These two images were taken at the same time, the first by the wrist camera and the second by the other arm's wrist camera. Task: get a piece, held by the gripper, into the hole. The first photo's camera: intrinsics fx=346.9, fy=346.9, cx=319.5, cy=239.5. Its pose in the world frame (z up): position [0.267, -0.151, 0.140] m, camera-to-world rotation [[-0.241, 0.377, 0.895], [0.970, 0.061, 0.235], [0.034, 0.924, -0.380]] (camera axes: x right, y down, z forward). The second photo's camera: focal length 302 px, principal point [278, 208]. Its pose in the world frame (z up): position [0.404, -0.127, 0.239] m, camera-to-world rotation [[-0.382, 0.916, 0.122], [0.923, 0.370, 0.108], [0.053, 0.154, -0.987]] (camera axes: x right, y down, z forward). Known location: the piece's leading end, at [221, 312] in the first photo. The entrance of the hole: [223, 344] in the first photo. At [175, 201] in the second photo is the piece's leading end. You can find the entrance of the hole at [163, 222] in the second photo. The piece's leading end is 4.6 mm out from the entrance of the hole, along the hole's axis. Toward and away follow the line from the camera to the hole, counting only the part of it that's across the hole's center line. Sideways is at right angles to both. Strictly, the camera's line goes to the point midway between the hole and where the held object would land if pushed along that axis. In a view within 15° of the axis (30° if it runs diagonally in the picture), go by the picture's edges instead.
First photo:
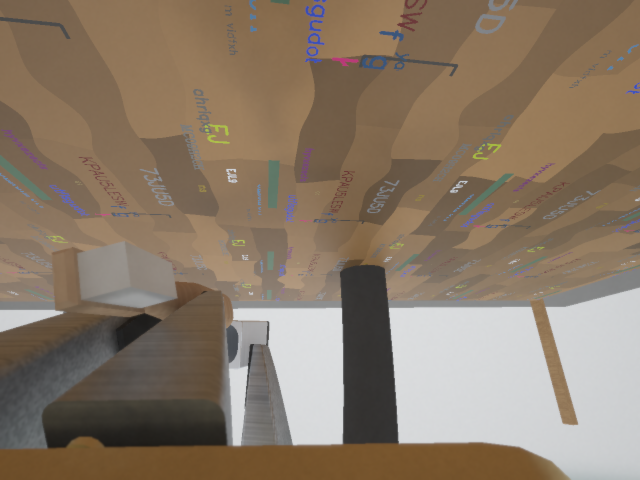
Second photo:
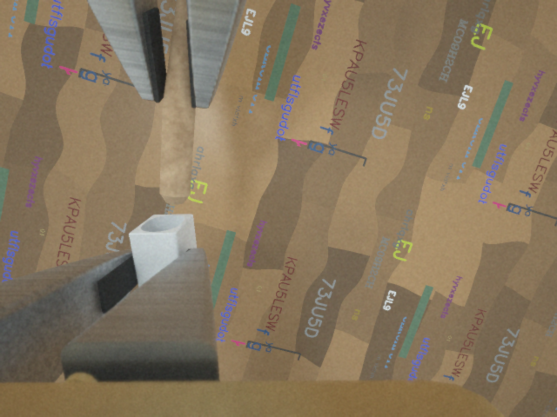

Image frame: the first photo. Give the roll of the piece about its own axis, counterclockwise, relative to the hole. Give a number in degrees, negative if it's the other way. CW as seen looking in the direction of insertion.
17

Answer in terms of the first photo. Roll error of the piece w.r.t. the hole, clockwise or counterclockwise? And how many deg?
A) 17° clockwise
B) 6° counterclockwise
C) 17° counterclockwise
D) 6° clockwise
C

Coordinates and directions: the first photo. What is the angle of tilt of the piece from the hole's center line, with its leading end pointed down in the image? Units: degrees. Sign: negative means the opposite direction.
1

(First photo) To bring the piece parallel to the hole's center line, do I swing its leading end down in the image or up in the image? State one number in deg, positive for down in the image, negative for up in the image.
-1

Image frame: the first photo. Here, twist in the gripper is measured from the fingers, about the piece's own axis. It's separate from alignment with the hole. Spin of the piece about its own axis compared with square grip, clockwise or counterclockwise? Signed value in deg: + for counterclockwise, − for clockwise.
14

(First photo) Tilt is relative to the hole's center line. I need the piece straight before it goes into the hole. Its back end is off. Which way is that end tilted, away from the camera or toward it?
Toward the camera.

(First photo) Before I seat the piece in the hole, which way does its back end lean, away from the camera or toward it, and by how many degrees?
Toward the camera, by 9 degrees.
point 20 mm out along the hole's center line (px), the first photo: [202, 346]
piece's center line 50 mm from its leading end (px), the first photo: [177, 302]
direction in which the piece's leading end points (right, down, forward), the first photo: [0.01, 0.26, 0.96]
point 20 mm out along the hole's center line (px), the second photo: [155, 171]
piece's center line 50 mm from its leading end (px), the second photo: [181, 76]
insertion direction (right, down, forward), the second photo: [0.02, 0.95, 0.30]
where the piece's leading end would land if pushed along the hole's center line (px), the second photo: [176, 211]
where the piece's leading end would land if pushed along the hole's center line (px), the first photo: [226, 312]
